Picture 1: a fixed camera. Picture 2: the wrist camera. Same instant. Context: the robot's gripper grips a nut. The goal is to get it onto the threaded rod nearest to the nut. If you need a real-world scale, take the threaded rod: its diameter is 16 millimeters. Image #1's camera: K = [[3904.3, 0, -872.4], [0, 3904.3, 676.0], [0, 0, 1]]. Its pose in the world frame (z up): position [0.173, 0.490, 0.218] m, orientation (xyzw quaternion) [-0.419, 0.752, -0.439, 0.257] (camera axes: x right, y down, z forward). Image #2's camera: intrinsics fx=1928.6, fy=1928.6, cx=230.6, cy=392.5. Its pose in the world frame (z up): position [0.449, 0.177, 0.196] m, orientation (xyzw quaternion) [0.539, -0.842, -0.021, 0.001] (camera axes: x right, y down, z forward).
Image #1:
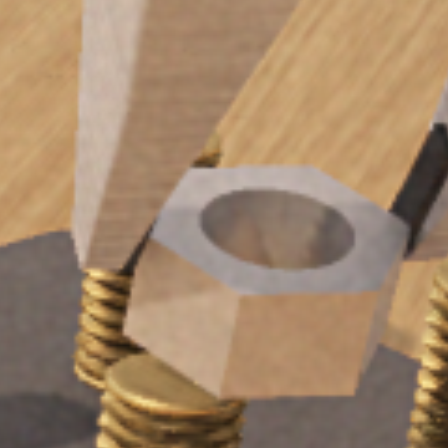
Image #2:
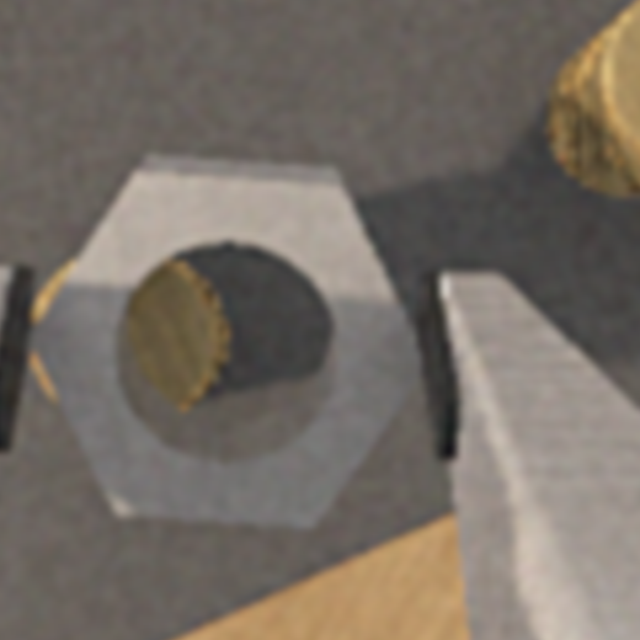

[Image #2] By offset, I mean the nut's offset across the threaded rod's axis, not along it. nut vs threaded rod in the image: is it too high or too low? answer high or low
high
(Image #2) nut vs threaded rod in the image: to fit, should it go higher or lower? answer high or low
low
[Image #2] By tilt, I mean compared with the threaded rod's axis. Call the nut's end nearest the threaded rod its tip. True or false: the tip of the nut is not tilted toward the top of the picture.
False
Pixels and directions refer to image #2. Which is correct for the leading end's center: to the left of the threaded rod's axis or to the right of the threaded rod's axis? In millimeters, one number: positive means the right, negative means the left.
9
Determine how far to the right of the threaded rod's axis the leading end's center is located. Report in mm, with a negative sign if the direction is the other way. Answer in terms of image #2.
9
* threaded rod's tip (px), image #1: x=177, y=378
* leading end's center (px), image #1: x=254, y=332
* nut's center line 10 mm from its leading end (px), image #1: x=271, y=256
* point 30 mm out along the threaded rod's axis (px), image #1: x=208, y=123
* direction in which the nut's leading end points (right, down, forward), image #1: [0.00, 0.78, 0.63]
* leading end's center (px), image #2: x=230, y=321
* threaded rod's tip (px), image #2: x=123, y=339
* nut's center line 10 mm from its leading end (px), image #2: x=227, y=344
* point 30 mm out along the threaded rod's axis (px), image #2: x=90, y=342
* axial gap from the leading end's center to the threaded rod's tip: 4 mm
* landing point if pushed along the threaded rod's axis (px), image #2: x=231, y=321
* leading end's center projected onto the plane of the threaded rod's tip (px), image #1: x=249, y=367
